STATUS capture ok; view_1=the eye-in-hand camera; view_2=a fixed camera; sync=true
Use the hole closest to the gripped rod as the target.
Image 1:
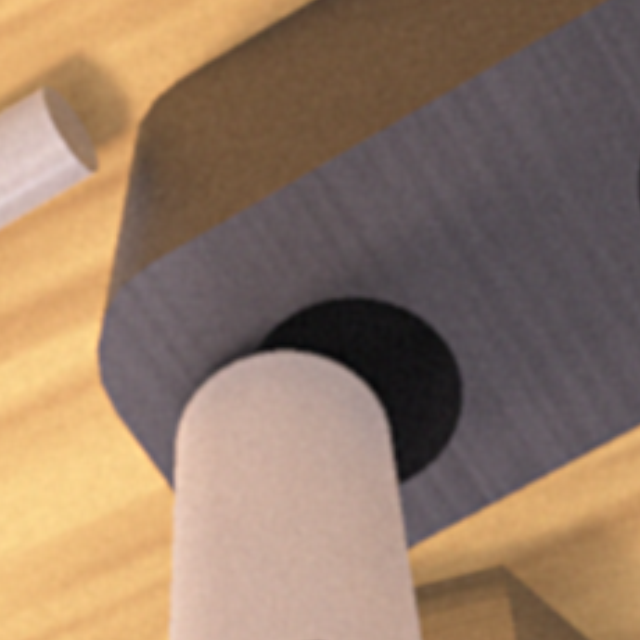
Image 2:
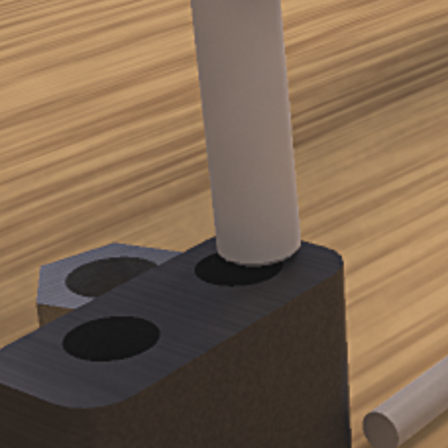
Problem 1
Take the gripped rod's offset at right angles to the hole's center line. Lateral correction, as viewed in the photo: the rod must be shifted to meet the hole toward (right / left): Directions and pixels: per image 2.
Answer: Left
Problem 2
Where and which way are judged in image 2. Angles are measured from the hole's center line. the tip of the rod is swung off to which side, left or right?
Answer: right
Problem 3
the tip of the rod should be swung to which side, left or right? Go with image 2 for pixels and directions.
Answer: left
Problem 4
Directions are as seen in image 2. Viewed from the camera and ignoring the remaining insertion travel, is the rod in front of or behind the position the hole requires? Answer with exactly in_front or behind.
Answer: behind
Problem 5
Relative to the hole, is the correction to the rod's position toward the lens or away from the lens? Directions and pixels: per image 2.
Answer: Toward the lens
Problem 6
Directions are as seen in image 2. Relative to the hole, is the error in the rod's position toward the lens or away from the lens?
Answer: Away from the lens
